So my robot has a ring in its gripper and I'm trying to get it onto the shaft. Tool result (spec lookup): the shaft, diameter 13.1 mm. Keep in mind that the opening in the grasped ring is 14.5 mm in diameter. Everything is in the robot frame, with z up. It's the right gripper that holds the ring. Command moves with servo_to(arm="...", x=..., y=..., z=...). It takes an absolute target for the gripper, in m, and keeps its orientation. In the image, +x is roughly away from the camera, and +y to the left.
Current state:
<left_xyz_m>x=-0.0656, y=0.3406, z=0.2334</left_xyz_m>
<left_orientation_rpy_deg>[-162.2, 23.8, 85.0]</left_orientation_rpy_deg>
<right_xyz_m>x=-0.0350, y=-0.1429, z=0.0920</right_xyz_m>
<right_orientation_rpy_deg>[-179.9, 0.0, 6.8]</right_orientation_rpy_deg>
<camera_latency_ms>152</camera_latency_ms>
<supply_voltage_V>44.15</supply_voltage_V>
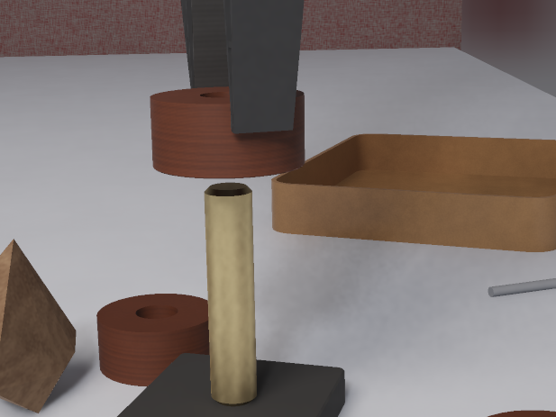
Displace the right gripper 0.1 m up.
servo_to(arm="right", x=-0.0350, y=-0.1429, z=0.1920)
